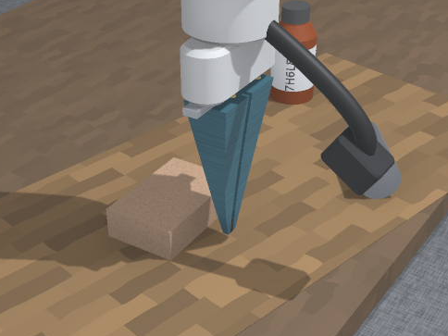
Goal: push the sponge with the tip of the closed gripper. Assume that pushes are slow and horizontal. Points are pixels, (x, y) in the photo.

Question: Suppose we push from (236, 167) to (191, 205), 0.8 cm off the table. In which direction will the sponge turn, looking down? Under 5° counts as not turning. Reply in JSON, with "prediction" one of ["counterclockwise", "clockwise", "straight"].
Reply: {"prediction": "clockwise"}
